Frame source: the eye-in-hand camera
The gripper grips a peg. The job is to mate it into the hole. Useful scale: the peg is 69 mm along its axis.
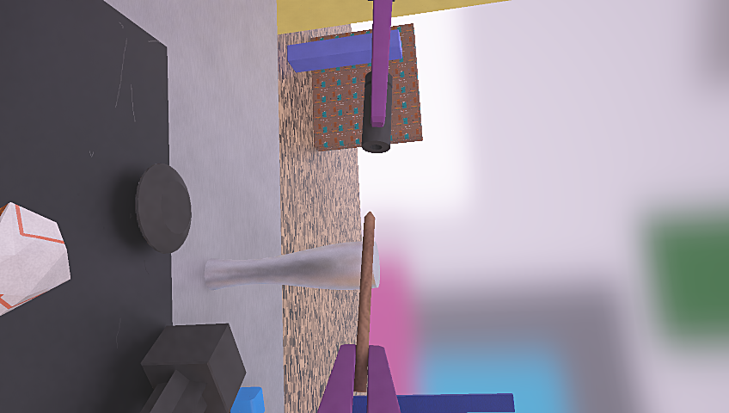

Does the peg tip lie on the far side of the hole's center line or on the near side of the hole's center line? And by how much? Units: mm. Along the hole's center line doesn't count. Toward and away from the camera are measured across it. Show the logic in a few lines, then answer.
Leading end at (369, 211), hole at (375, 147)
Gap along the axis ≈ 27.0 mm
Pushed straight in, it lands at (372, 151)
Its miss has a component of 4.6 px to the far side
Scale that way ≈ 1.02 px/mm
Offset = 4.6 / 1.02 = 4.5 mm
Final answer: 4.5 mm to the far side
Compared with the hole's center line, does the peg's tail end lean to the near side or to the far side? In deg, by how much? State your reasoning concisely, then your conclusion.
If it were straight, the peg would be seen about 72° from end-on
It's seen about 64° from end-on
Its tail end leans 72 - 64 = 8° to the near side, so its leading end points to the far side
Final answer: 8° to the near side
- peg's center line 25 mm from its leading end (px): (366, 270)
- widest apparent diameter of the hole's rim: 12 px
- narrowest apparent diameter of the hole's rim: 5 px
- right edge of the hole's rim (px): (382, 147)
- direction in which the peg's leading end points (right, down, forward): [0.06, -0.90, 0.44]
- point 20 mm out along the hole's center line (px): (374, 192)
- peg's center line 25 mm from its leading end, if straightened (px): (367, 272)
